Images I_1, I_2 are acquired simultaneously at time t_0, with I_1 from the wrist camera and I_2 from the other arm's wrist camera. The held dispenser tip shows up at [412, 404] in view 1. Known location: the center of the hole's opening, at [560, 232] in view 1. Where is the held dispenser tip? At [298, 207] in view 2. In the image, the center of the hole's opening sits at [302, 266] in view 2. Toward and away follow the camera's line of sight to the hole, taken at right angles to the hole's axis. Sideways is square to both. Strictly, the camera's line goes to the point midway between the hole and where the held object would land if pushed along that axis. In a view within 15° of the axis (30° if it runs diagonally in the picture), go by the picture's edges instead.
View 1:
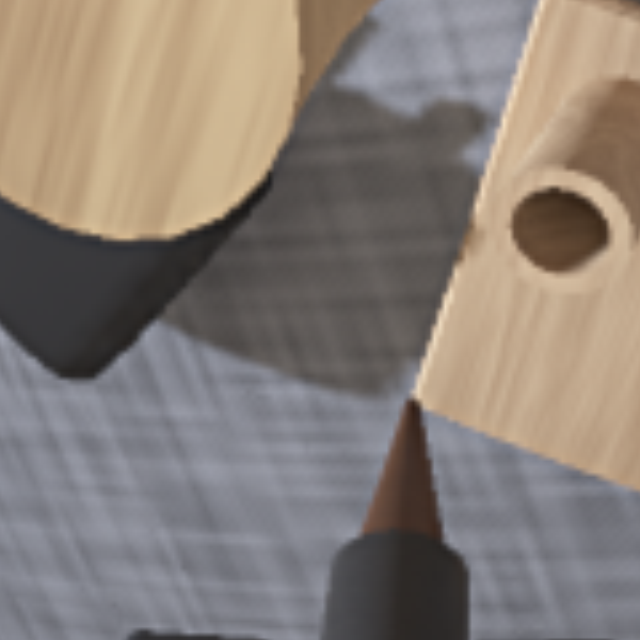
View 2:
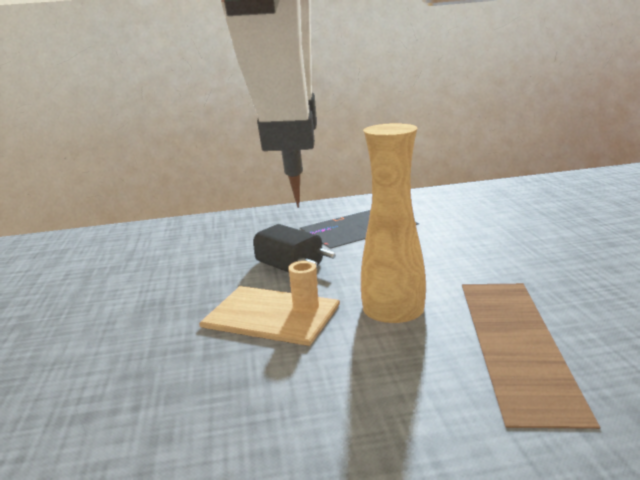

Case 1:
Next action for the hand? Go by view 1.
Swing the held dispenser's back end 15.5° to the left and 8.9° away from the viewer, pivoting on its tip. Move the held dispenser 3 mm to the right and 2 mm toward the viewer. Then slide it straight in.
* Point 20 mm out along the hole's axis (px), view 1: [506, 323]
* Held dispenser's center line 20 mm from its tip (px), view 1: [402, 540]
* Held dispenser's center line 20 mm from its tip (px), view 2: [294, 178]
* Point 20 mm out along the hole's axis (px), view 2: [299, 235]
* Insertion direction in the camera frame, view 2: [0.07, 0.92, 0.38]
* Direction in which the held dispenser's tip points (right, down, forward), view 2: [0.08, 0.76, 0.65]
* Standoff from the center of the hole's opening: 36 mm
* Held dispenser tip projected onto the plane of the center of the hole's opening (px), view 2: [303, 264]
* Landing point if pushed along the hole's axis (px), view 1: [527, 228]
